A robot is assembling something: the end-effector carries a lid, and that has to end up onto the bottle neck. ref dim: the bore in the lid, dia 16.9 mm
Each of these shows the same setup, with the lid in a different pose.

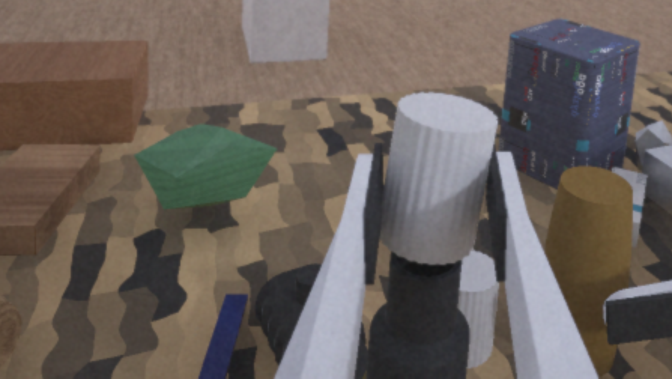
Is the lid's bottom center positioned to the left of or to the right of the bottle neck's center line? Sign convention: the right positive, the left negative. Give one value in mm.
-0.5

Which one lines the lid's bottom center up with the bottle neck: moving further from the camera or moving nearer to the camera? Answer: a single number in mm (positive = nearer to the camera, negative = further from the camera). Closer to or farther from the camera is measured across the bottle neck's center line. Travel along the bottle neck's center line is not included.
0.0

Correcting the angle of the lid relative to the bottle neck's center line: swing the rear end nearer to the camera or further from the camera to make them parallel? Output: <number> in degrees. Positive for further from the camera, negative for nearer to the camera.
-3
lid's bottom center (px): (425, 234)
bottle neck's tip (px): (426, 256)

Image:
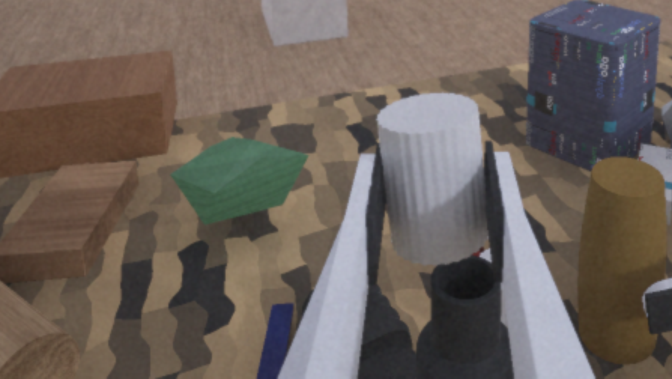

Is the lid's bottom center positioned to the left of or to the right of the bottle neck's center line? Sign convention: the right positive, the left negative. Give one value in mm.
-5.6

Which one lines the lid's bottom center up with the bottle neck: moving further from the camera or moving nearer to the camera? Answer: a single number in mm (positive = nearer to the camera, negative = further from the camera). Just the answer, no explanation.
0.1

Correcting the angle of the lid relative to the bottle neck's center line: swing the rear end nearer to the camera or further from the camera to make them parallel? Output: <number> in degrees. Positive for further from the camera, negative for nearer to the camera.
-5
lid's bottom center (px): (440, 234)
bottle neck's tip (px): (466, 277)

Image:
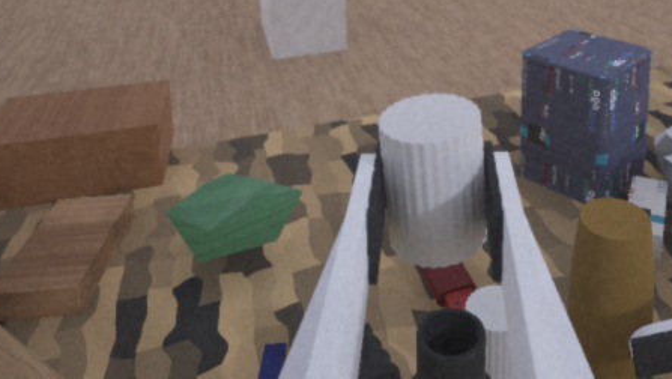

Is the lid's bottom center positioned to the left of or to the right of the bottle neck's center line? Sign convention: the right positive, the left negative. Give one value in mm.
-2.8

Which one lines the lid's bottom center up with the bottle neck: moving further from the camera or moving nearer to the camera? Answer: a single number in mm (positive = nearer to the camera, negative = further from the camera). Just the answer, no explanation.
0.7

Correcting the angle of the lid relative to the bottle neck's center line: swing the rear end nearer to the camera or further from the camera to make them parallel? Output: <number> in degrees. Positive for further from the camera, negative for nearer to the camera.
2
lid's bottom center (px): (438, 233)
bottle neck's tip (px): (451, 332)

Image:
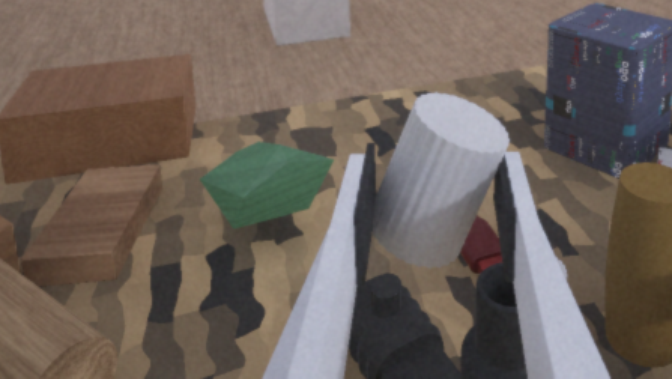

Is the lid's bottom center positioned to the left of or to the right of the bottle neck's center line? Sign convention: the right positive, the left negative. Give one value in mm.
-21.6

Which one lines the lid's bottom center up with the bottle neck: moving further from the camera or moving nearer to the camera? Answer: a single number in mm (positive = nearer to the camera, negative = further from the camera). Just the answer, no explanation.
-1.3

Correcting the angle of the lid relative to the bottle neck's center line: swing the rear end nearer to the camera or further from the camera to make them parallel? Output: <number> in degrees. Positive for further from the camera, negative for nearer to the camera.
-1
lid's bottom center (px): (414, 230)
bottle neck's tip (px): (511, 285)

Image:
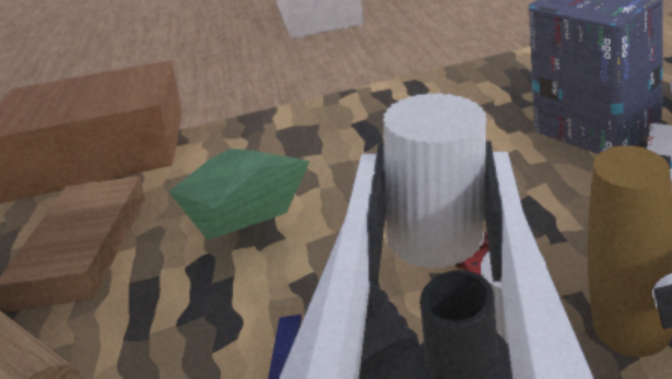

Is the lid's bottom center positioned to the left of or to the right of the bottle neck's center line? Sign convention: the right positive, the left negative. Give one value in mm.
-3.4

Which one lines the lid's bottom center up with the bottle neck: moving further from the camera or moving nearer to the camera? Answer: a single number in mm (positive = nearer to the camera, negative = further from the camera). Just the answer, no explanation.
8.4

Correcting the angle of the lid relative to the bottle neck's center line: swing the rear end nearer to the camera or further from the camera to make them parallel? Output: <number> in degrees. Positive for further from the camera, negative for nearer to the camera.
-1
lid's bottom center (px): (435, 233)
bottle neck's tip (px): (456, 296)

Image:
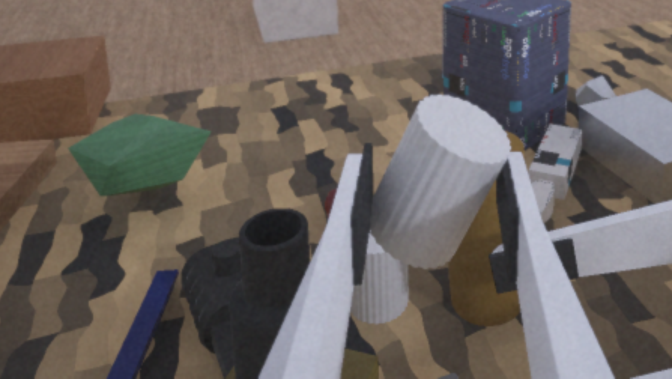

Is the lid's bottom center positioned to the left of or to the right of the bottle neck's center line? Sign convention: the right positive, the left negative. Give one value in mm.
30.9

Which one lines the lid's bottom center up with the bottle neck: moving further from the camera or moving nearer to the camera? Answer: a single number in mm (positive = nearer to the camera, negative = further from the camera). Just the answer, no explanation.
-14.9

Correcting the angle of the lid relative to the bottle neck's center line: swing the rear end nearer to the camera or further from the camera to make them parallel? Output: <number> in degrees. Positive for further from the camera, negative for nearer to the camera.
10
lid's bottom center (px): (411, 228)
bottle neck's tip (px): (273, 227)

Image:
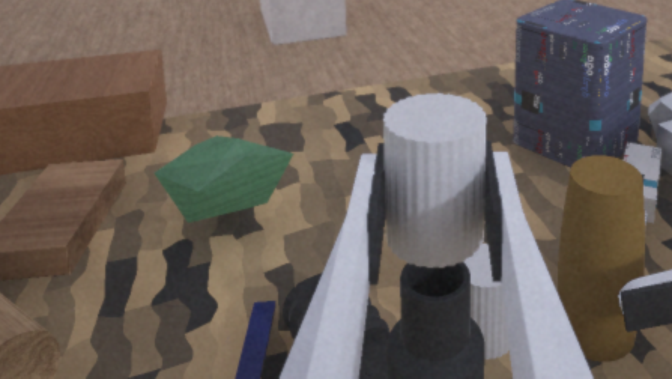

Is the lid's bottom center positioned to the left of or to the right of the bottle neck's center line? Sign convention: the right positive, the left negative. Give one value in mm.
0.0

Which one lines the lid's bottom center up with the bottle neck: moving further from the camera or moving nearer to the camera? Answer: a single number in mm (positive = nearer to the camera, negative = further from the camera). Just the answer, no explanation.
0.0

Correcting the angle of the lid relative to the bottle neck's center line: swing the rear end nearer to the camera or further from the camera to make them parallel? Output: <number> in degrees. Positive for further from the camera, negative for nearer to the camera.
0
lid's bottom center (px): (435, 233)
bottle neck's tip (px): (435, 275)

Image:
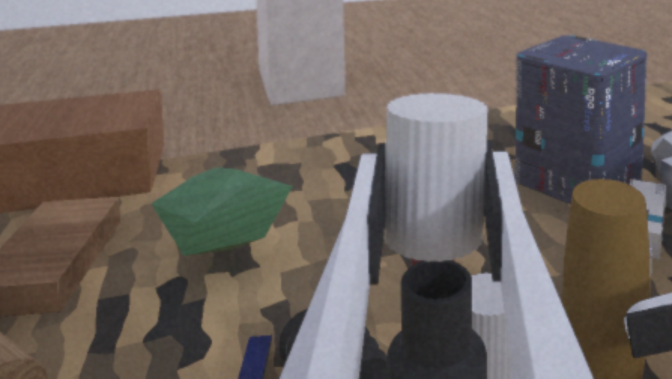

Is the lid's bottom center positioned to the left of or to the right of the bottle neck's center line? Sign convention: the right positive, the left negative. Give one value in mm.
-0.6

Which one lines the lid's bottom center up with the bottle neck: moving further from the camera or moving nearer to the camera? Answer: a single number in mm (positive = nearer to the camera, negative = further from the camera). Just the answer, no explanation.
-1.6

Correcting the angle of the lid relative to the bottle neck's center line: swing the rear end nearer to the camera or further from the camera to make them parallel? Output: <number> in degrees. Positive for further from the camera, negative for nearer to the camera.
-5
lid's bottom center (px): (433, 235)
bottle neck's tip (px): (436, 279)
